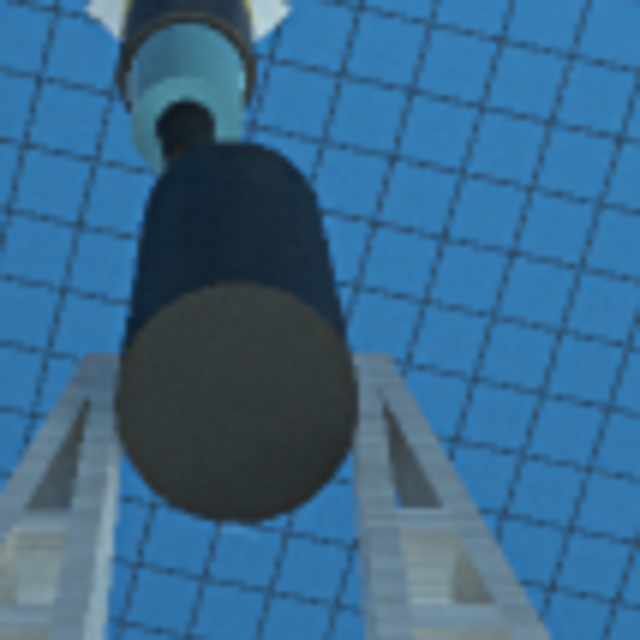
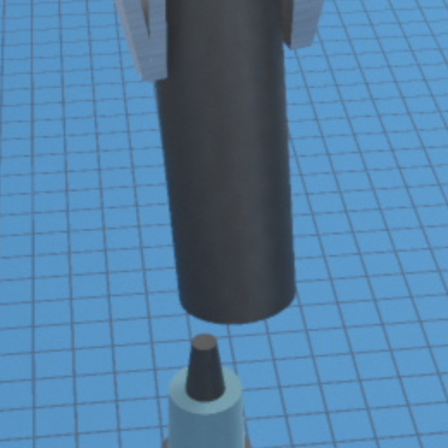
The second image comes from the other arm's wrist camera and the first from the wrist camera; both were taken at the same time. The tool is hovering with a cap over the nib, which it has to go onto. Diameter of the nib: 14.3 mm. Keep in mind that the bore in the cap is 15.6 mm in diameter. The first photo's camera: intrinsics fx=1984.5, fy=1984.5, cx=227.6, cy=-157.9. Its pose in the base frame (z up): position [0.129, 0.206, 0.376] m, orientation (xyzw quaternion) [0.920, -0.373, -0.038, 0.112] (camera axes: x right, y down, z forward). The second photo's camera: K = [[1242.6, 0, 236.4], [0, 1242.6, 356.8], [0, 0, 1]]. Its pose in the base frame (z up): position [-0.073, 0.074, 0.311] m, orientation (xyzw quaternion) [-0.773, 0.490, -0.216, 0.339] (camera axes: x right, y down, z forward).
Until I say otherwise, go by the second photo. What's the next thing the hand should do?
Swing the cap's back end 4° right and 10° toward the camera, pivoting on its leading end. Move the cap 5.6 mm left and 0.7 mm away from the camera. Then push it straight on.
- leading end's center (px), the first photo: [232, 228]
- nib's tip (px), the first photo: [185, 165]
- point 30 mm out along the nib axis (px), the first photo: [183, 287]
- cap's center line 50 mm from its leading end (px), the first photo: [236, 381]
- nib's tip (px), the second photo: [204, 341]
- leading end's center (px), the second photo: [237, 295]
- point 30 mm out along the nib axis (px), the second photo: [201, 195]
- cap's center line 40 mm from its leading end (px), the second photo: [218, 58]
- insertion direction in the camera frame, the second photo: [0.00, 0.74, 0.68]
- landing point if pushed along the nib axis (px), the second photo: [237, 344]
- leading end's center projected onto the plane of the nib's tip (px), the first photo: [230, 187]
